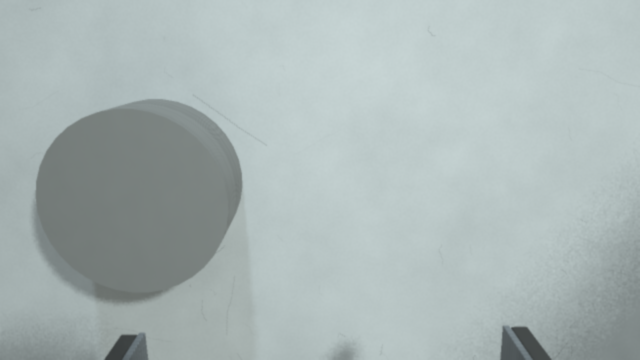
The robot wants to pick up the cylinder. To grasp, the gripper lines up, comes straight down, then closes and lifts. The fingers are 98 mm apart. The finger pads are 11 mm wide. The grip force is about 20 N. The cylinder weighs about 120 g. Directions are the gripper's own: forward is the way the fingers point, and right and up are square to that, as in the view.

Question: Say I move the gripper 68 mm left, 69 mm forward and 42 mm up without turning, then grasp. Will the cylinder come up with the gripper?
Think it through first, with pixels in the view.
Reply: Open fingertips: (19, 157) and (272, 152)
Their height above the table: 19 mm
Way in: clear.
The fingers overlap it by 17 mm from their tips.
Width at the pads: 65 mm
Once gripped, the pads press on it about 20° from head-on.
Weight: about 120 g
Center of mass: (148, 191), 15 mm horizontally from the middle of where it's gripped
The pads can hold that.
Answer: Yes

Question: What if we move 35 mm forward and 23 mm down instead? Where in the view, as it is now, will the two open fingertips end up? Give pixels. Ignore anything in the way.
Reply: (185, 351) and (462, 345)
